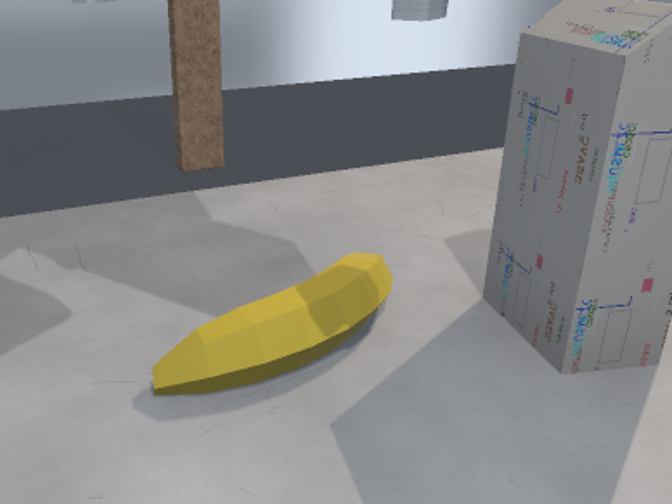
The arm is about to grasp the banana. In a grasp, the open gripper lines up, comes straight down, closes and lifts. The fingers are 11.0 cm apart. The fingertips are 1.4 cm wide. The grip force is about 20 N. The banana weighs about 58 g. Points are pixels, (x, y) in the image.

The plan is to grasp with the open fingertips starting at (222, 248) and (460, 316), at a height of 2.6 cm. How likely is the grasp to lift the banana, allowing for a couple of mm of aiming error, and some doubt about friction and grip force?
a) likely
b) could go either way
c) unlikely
b
